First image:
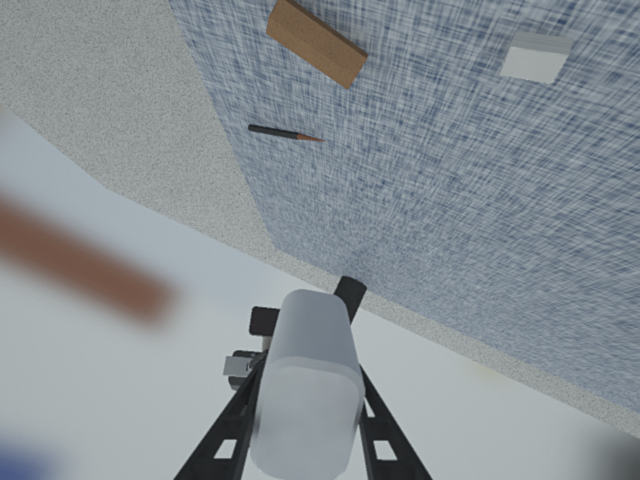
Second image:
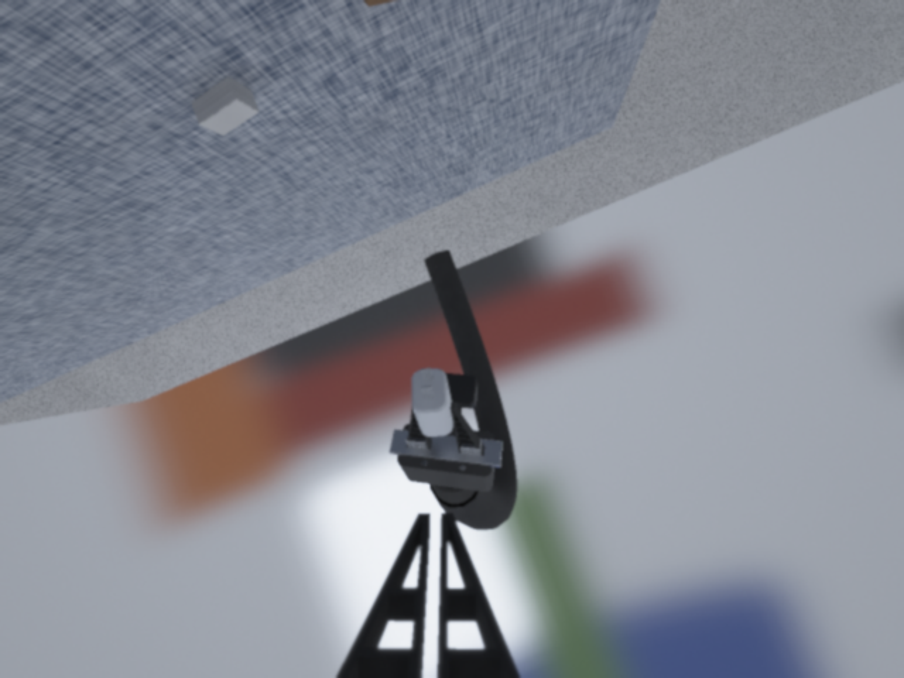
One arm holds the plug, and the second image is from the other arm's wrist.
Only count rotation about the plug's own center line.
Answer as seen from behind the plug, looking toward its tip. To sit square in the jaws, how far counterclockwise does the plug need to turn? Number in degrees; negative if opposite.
+11

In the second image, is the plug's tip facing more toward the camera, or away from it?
toward
